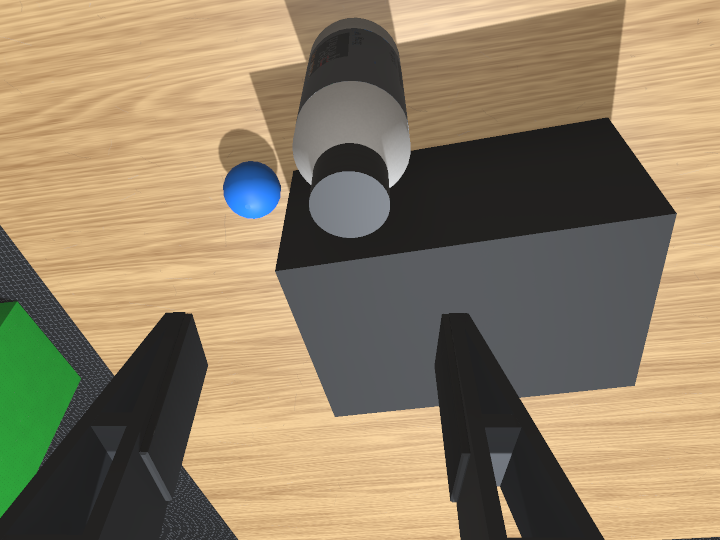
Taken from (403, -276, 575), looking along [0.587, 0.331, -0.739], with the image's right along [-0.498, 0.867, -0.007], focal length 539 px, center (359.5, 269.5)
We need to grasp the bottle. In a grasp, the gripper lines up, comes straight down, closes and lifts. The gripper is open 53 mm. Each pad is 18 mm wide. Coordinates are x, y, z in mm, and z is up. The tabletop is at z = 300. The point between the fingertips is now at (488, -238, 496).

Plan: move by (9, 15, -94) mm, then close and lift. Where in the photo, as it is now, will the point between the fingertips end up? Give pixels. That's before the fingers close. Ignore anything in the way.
(360, 173)

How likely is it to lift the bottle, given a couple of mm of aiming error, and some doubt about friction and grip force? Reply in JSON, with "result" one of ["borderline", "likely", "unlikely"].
{"result": "likely"}
